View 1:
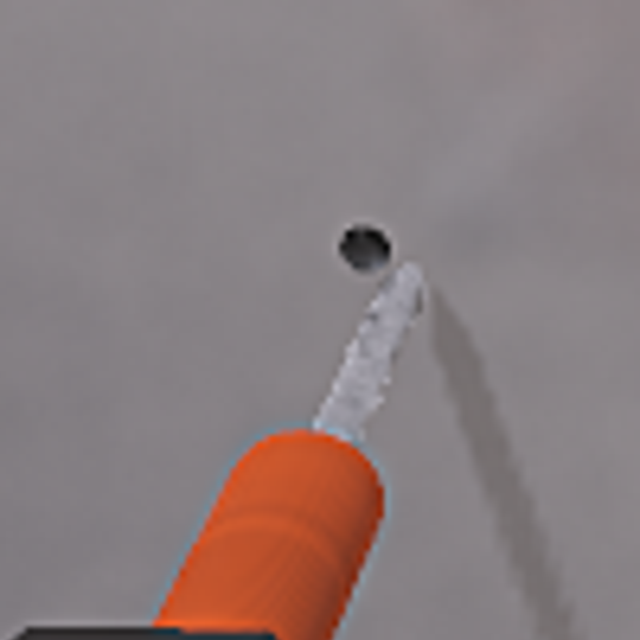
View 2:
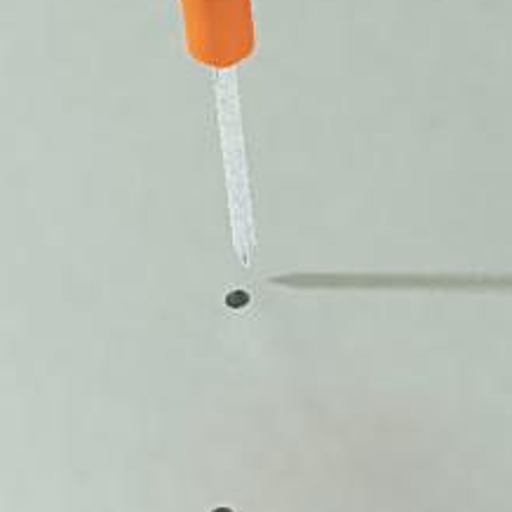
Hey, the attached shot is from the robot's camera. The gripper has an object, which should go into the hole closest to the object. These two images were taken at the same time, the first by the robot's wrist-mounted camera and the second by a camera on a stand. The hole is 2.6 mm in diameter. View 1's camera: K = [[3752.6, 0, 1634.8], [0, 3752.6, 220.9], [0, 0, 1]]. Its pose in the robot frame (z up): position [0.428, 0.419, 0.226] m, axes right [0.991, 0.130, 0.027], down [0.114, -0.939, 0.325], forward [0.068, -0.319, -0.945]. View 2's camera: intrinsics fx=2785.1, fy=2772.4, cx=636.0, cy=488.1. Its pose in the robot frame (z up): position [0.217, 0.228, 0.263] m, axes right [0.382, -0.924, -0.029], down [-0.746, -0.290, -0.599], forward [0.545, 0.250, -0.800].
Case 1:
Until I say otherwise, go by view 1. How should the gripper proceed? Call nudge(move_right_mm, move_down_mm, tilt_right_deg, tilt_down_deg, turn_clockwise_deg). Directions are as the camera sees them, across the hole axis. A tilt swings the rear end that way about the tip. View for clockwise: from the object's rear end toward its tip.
nudge(-3.1, -0.3, -7, -1, 0)
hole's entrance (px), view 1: [365, 249]
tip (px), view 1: [414, 266]
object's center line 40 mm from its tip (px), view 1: [258, 602]
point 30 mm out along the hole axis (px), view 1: [167, 474]
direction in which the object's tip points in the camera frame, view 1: [-0.14, -0.34, 0.93]
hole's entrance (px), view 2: [237, 299]
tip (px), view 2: [246, 265]
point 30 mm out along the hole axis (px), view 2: [193, 98]
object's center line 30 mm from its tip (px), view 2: [220, 40]
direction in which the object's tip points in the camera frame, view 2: [-0.02, 0.68, 0.73]
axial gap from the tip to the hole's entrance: 2.0 mm
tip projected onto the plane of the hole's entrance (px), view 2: [249, 278]
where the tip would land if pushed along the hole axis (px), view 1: [425, 253]

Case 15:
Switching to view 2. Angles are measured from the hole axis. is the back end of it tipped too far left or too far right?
right
